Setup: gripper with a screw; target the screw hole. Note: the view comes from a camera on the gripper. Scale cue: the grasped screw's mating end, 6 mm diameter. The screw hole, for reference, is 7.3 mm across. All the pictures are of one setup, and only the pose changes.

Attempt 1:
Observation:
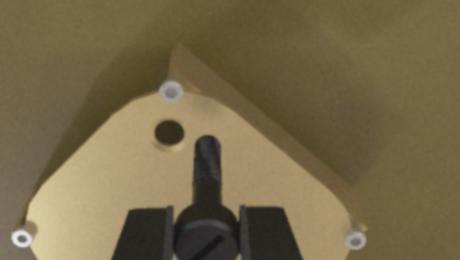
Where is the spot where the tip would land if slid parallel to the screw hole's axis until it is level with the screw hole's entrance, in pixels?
(207, 123)

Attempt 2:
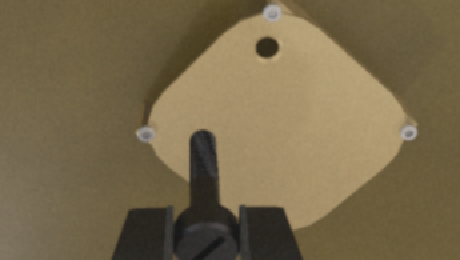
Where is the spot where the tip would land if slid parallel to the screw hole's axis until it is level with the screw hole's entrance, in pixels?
(201, 44)

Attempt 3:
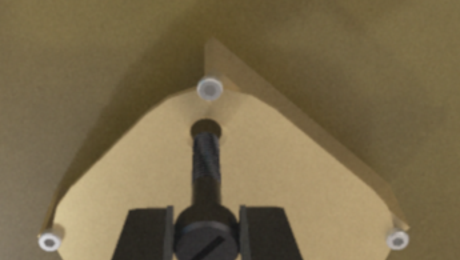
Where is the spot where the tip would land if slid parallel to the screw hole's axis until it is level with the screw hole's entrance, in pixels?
(205, 134)

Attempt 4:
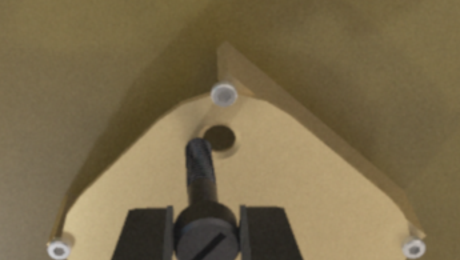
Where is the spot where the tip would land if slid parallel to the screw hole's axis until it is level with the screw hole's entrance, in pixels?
(197, 147)

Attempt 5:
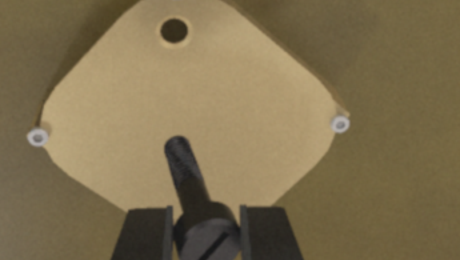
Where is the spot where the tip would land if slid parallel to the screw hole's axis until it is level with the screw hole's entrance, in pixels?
(173, 79)

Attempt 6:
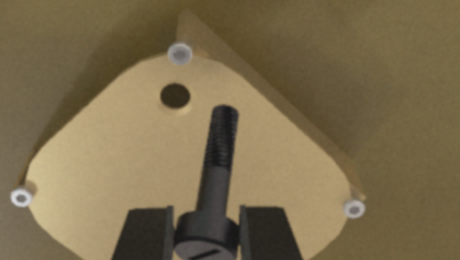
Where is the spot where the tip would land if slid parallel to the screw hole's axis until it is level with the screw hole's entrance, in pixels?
(223, 82)

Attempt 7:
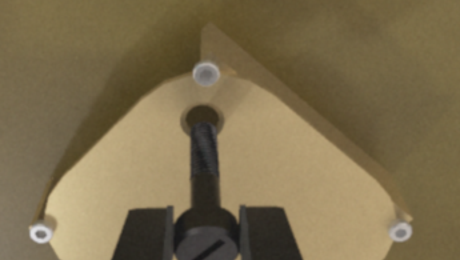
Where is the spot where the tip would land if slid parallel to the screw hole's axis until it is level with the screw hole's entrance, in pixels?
(203, 130)

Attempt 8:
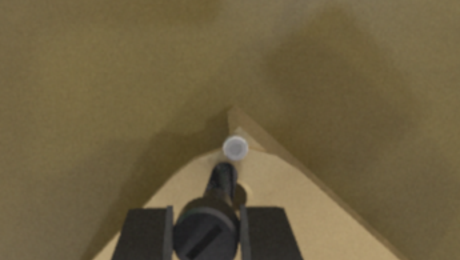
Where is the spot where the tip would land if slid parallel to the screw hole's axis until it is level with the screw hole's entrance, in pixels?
(224, 173)
